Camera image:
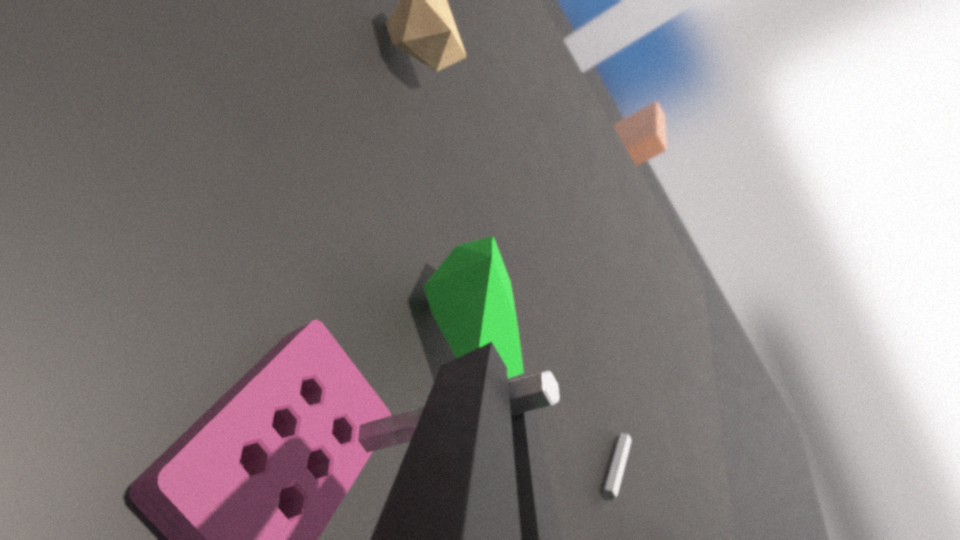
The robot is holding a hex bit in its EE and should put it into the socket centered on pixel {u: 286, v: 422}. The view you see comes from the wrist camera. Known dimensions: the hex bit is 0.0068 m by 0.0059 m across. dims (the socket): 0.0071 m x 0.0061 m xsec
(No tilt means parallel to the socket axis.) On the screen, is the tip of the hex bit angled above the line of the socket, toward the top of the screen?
Yes
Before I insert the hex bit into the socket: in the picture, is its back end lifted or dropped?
Dropped
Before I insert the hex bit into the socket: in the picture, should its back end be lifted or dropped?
Lifted
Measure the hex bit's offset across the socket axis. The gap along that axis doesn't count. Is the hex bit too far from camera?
Yes
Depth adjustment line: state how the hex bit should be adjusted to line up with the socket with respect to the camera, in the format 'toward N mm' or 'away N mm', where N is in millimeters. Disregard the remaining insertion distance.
toward 4.2 mm
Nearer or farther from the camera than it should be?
farther
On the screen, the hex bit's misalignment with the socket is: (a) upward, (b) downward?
(b) downward
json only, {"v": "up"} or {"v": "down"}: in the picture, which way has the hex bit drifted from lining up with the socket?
{"v": "down"}
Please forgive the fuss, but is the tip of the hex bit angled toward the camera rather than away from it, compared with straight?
Yes
